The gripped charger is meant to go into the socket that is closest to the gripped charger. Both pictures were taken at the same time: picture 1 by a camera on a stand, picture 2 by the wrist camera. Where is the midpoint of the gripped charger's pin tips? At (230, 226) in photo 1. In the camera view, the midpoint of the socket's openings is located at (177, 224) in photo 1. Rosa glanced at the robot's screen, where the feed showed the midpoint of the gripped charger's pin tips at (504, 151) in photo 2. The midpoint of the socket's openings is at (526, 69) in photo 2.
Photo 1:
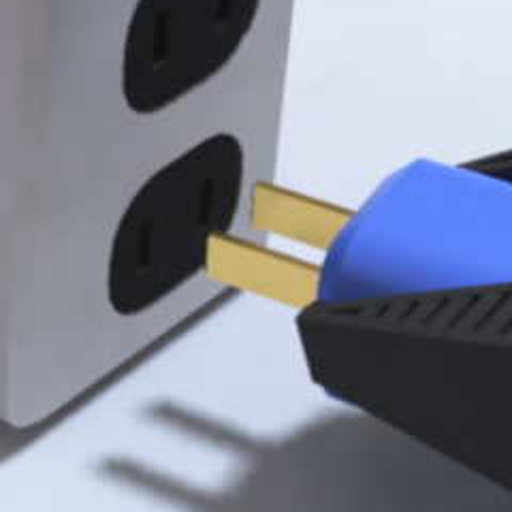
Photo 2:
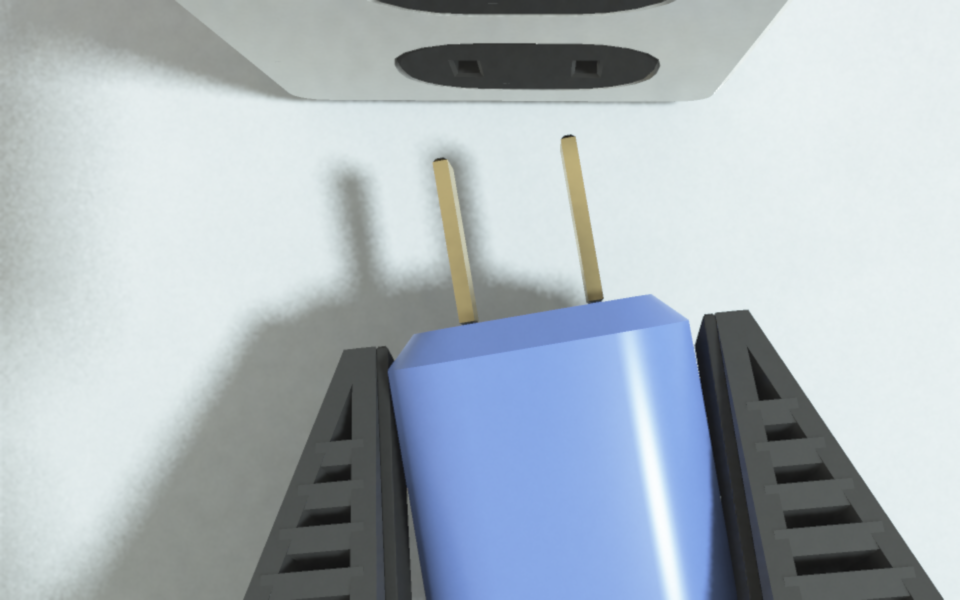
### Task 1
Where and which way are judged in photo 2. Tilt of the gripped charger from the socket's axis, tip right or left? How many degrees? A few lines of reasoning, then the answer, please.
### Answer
Tip at (504, 151)
30 mm back along its center line: (555, 446)
If it were straight, that would be at (499, 449)
The difference has a component of 55.8 px right
At about 10.01 px/mm, that's 55.8 / 10.01 = 5.6 mm
Its back end leans asin(5.6 / 30) = 11° that way, so its tip points left
Answer: 11° left

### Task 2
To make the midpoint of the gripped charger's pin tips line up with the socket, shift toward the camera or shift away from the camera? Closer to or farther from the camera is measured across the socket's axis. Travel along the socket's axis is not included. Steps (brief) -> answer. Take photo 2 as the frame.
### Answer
Photo 2: tip at (504, 151), socket at (526, 69)
Photo 1: tip at (230, 226), socket at (177, 224)
Let g be the gap along the axis, d the offset away from photo 2's camera, and s the offset to the right in photo 2
s ≈ -2.1 mm
In photo 2 it looks 8.0 mm out along the axis: 0.98 g + 0.22 d = 8.0
In photo 1 it looks -2.9 mm across the axis (down is positive): 0.77 d - 0.64 s = -2.9
Solving: g = 9.4 mm, d = -5.5 mm
Answer: away

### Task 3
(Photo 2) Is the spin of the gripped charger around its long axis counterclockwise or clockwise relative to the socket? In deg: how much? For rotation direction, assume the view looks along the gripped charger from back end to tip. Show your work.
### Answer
Across its tip, its midline runs from (435, 163) to (574, 138)
Matched to the socket, that would run from (435, 163) to (574, 138)
So it's rolled about 0°
Answer: 0°

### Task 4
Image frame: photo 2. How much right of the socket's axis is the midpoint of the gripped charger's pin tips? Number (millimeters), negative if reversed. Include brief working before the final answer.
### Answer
Tip at (504, 151), socket at (526, 69)
Gap along the axis ≈ 9.5 mm
Pushed straight in, it lands at (506, 56)
Its miss has a component of 20.7 px left
Scale that way ≈ 9.7 px/mm
Offset = 20.7 / 9.7 = 2.1 mm
Answer: -2.1

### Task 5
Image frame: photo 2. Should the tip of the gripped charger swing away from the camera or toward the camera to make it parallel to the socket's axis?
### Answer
toward
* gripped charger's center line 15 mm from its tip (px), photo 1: (341, 264)
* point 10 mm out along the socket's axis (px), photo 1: (239, 257)
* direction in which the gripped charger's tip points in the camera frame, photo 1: [-0.82, -0.29, 0.50]
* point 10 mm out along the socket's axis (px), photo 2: (524, 163)
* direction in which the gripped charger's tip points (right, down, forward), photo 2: [-0.17, -0.99, 0.04]
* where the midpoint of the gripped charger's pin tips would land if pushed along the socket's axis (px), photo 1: (170, 196)
